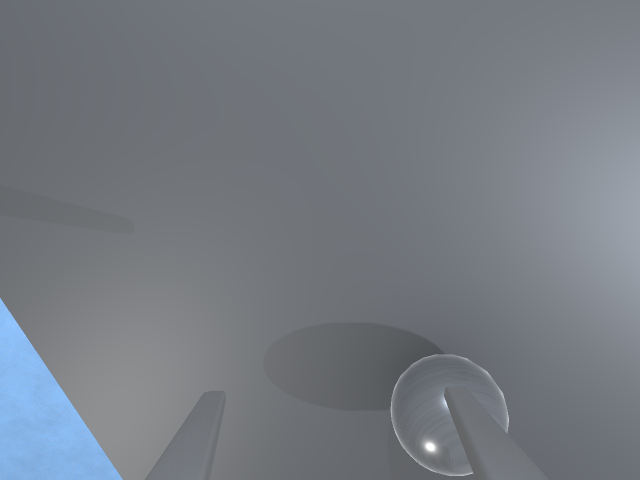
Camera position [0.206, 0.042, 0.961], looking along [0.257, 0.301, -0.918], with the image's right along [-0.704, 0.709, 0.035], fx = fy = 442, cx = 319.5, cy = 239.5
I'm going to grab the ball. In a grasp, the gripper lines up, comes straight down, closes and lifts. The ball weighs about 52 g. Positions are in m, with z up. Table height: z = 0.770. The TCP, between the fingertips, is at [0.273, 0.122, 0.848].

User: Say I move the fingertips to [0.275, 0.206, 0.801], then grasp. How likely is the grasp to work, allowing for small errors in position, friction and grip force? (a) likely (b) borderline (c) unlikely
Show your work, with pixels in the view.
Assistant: Open fingertips: [373, 421] and [520, 418]
Their height above the table: 0.031 m
Way in: clear.
The fingers overlap it by 0.024 m from their tips.
Width at the pads: 0.053 m
Once gripped, the pads press on it about 10° from head-on.
Weight: about 52 g
Center of mass: [447, 412], 0.002 m horizontally from the middle of where it's gripped
The pads can hold that.
Answer: a
